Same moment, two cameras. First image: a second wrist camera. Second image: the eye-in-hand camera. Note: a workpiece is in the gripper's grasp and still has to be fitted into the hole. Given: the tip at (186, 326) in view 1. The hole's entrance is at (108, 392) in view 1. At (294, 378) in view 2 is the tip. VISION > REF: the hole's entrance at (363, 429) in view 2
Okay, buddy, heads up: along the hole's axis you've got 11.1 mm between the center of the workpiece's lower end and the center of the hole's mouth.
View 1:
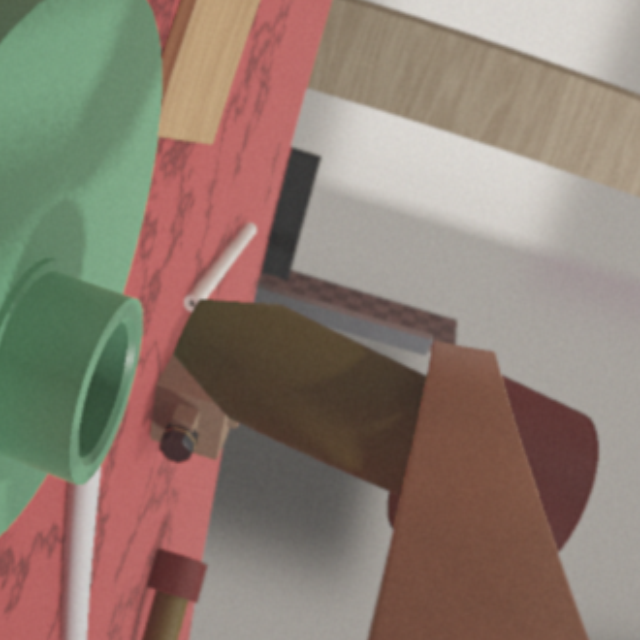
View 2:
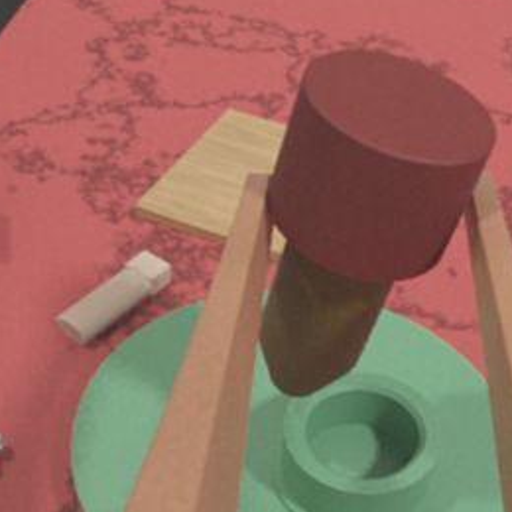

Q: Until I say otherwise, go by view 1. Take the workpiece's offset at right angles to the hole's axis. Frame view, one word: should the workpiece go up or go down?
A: down
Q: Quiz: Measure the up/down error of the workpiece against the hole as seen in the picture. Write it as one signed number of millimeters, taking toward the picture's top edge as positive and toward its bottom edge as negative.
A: +14.9 mm
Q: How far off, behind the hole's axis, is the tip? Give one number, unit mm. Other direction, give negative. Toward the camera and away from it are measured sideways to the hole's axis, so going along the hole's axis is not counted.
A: -5.8
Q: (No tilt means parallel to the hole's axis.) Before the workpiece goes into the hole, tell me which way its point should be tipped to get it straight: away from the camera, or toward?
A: Away
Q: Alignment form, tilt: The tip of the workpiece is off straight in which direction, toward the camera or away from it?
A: The tip is off straight by 6° toward the camera.
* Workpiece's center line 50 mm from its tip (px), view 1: (450, 452)
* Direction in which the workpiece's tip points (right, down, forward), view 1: [-0.87, -0.45, -0.20]
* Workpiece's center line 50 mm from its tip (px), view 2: (364, 198)
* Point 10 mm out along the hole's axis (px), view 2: (368, 401)
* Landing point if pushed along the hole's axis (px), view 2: (291, 409)
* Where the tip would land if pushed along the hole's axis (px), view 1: (126, 306)
